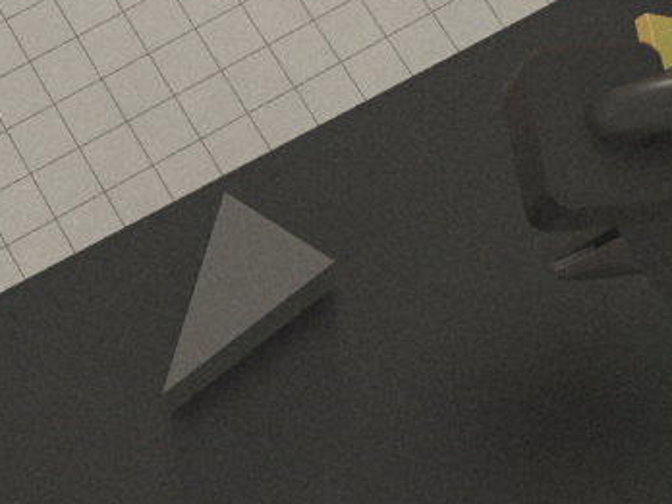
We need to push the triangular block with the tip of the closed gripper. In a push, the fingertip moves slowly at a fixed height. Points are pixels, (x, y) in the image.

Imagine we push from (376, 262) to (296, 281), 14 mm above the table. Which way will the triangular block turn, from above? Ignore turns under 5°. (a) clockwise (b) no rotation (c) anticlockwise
b
